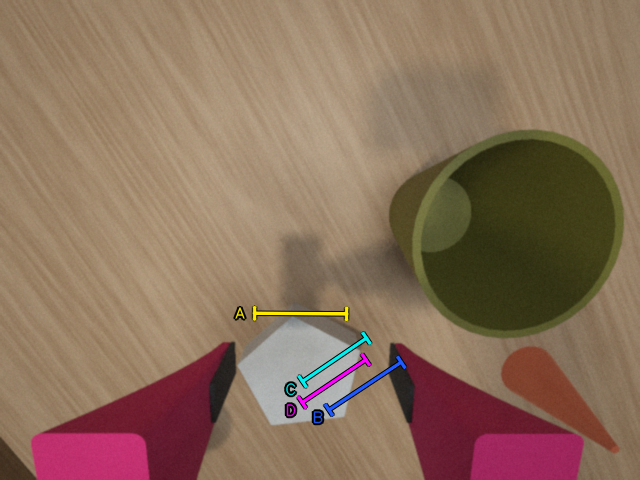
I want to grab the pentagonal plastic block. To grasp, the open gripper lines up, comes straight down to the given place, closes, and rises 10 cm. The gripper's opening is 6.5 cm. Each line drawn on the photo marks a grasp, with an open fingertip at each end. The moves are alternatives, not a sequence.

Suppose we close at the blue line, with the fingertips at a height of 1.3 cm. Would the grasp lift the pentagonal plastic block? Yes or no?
No

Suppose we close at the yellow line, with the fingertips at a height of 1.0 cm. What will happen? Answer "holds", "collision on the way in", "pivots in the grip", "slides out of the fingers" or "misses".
slides out of the fingers

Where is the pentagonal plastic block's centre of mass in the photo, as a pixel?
[301, 365]
